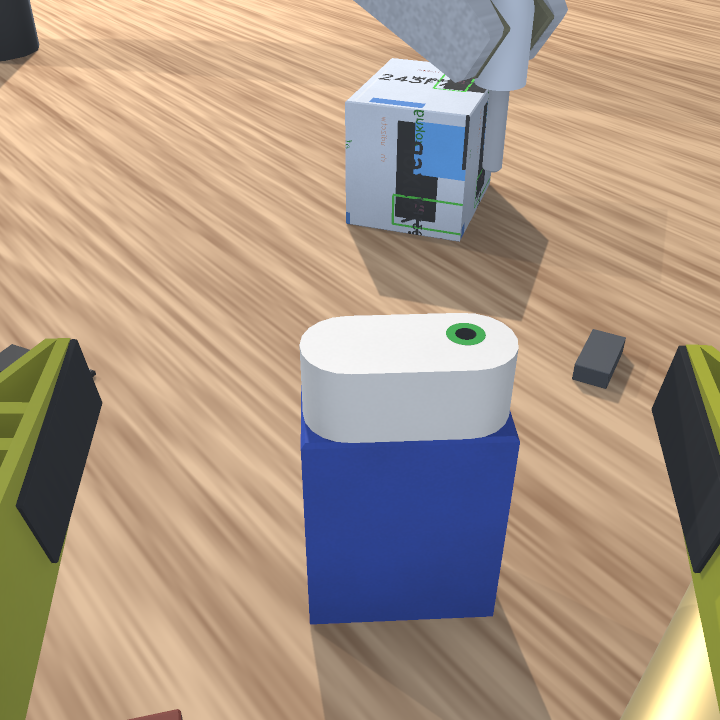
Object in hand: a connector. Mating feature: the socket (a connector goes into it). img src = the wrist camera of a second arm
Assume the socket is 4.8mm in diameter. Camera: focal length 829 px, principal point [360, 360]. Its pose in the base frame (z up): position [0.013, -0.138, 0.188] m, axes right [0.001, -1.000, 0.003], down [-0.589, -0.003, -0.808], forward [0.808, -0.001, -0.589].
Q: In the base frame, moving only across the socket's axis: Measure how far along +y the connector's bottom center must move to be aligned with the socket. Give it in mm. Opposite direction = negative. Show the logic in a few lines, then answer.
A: Move right ≈ -2.1 mm, along [-0.16, -0.99, 0.00]
Move to the far side ≈ -8.7 mm, along [0.99, -0.16, 0.00]
y: -2.1 × -0.99 + -8.7 × -0.16 = 3.5 mm
Answer: 3.5

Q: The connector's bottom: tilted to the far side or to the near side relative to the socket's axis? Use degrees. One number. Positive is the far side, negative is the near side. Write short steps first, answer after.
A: If it were straight, the connector would be seen about 67° from end-on
It's seen about 67° from end-on
Its top leans 67 - 67 = 0°
Answer: 0

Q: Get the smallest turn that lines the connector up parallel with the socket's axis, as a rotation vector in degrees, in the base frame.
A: [0, 1, 0]

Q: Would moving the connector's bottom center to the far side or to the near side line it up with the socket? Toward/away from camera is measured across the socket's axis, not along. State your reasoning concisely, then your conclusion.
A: Bottom at [491, 169], socket at [465, 333]
Gap along the axis ≈ 35.5 mm
Pushed straight in, it lands at [477, 314]
Its miss has a component of 20.9 px to the far side
Scale that way ≈ 2.41 px/mm
Offset = 20.9 / 2.41 = 8.7 mm
Answer: near side

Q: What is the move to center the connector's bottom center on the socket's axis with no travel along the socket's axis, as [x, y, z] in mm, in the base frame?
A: [-8.2, 3.4, 0.0]

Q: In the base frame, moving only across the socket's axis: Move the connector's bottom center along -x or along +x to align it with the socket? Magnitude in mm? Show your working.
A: Move right ≈ -2.1 mm, along [-0.16, -0.99, 0.00]
Move to the far side ≈ -8.7 mm, along [0.99, -0.16, 0.00]
x: -2.1 × -0.16 + -8.7 × 0.99 = -8.3 mm
Answer: -x, 8.3 mm

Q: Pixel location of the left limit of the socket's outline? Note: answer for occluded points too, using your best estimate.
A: [455, 333]

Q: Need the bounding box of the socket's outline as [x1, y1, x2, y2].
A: [455, 328, 476, 340]

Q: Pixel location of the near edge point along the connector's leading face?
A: [491, 172]

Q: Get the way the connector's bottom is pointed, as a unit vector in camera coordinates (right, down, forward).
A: [0.00, 0.80, 0.60]

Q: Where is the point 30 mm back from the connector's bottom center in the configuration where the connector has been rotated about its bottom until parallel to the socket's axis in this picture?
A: [507, 17]
